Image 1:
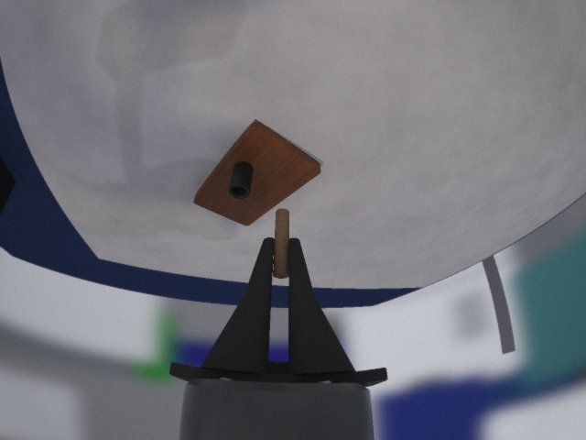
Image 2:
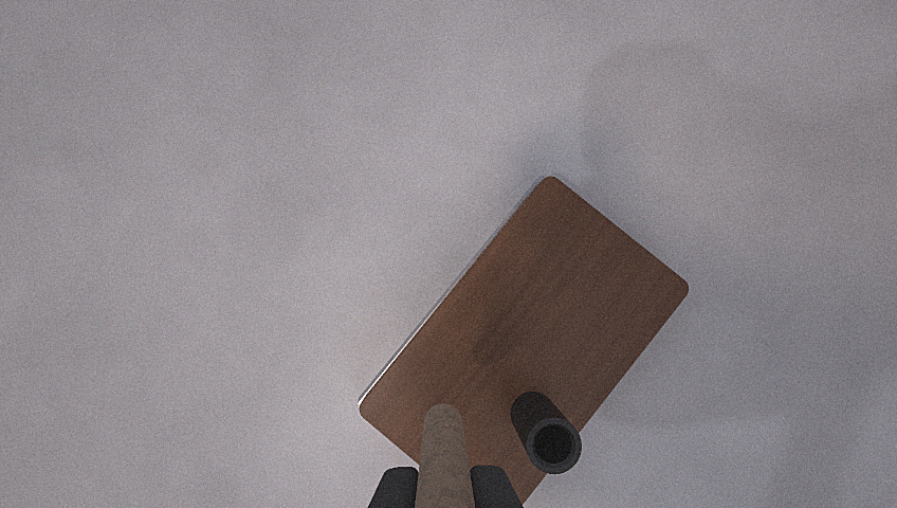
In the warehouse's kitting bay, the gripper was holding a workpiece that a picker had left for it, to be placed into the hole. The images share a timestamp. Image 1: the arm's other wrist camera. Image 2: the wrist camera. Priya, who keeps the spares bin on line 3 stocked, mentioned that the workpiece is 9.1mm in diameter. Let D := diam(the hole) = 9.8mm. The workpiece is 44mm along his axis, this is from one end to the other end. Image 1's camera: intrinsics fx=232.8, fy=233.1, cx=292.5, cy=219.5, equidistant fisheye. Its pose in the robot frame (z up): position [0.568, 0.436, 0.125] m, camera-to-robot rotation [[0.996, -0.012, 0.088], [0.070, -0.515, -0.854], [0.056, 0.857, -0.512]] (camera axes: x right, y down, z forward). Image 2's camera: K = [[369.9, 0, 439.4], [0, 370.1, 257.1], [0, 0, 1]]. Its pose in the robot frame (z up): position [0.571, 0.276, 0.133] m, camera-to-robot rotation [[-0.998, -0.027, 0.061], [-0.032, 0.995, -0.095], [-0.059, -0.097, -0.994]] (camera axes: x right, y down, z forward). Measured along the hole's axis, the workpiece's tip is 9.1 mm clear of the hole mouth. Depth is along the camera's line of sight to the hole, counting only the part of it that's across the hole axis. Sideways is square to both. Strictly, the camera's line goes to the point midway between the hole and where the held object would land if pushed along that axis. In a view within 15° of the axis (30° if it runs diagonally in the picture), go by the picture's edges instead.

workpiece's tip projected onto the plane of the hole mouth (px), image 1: (282, 201)
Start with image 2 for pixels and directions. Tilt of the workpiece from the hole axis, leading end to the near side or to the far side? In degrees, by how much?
0 deg
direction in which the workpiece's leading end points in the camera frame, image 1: [0.00, -0.83, 0.55]
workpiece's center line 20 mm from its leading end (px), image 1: (281, 239)
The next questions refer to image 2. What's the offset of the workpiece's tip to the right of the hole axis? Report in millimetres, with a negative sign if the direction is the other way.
-24
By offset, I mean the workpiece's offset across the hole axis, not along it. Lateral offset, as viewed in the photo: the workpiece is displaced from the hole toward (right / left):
Left
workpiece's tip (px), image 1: (282, 212)
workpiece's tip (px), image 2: (443, 422)
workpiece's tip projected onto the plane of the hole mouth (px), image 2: (442, 409)
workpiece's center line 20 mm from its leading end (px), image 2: (444, 466)
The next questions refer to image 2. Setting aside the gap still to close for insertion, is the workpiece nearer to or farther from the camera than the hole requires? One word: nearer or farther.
nearer
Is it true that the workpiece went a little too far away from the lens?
No
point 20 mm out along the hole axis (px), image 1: (234, 217)
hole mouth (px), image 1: (239, 192)
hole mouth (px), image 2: (554, 445)
